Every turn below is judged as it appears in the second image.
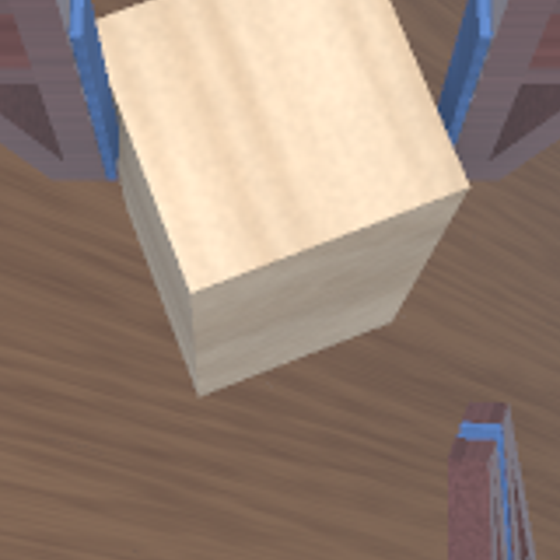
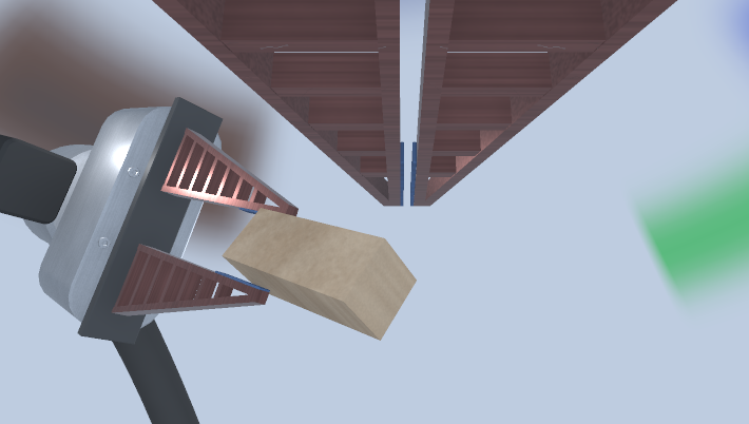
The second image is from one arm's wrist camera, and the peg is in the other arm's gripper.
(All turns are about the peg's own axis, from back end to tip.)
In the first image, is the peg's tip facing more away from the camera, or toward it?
away

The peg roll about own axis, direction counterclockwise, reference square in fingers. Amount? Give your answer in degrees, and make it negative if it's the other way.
-21

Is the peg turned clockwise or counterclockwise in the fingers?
clockwise
